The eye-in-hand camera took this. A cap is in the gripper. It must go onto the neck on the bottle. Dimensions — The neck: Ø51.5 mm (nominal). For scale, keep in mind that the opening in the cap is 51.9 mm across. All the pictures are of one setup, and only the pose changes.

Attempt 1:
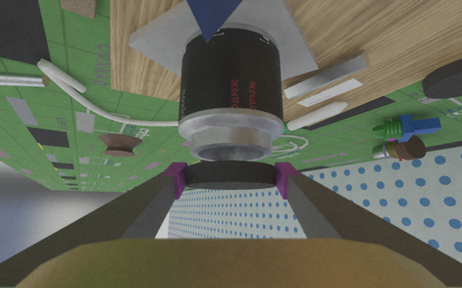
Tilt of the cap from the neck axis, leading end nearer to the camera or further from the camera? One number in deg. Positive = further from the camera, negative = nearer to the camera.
0

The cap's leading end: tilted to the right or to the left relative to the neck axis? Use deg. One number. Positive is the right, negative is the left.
0
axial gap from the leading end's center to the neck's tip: 9 mm

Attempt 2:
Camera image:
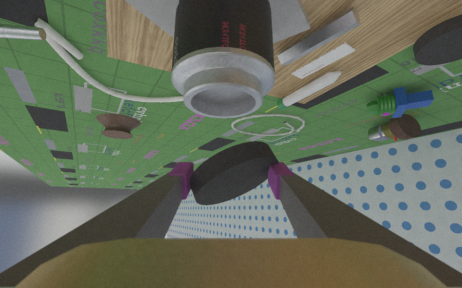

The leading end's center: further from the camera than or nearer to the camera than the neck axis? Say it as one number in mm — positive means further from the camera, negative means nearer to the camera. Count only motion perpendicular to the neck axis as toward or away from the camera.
6

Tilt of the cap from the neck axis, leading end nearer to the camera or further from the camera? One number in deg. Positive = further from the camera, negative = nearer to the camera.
15

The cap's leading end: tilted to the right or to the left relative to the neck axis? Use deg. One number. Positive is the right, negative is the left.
-24
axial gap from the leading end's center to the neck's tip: 41 mm

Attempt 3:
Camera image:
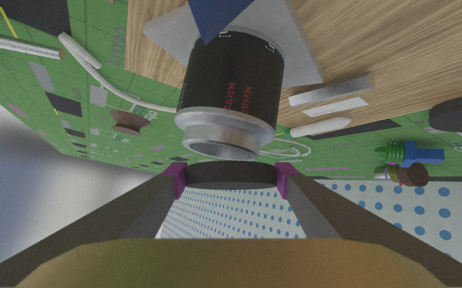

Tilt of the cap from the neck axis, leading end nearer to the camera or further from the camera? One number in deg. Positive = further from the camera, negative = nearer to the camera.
2

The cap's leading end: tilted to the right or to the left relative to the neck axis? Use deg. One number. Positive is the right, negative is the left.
-10
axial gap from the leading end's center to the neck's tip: 10 mm

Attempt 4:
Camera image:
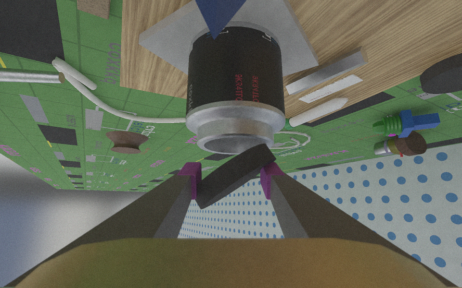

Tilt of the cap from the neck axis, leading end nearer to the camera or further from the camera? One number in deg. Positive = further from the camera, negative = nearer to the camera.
1

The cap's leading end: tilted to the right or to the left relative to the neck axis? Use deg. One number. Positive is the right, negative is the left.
-33
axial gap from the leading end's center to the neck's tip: 17 mm

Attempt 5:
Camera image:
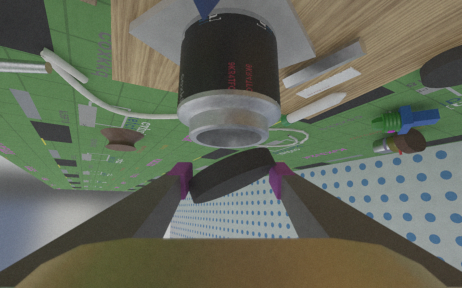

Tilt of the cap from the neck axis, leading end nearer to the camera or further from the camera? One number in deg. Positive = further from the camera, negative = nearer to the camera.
4

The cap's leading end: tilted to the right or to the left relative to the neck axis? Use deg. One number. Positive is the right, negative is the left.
-24
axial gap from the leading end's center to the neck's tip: 19 mm

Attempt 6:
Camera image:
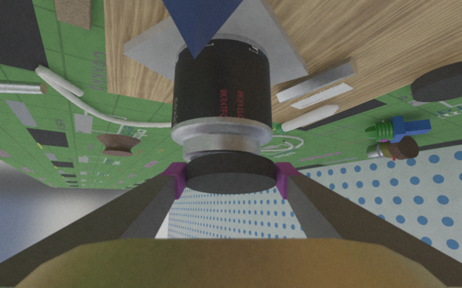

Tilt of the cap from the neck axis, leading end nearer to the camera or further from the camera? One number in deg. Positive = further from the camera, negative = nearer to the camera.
9

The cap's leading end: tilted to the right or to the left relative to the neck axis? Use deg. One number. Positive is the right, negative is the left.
0
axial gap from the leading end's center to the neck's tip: 7 mm

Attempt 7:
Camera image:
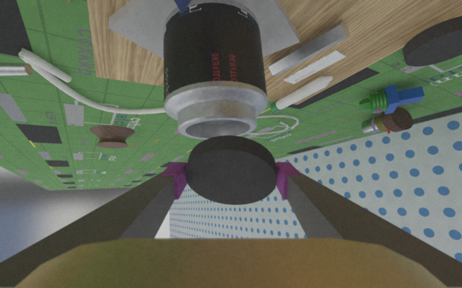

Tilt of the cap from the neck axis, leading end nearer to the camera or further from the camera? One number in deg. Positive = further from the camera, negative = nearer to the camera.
32

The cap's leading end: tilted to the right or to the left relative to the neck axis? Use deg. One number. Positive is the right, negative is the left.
9
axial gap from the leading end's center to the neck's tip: 25 mm

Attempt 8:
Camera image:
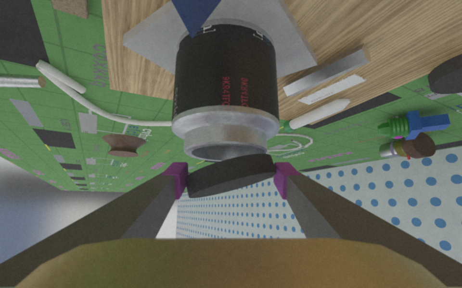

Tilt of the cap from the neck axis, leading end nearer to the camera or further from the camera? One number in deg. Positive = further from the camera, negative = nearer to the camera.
2

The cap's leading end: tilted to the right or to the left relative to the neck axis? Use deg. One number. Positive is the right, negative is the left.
-15
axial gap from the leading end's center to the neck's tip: 9 mm
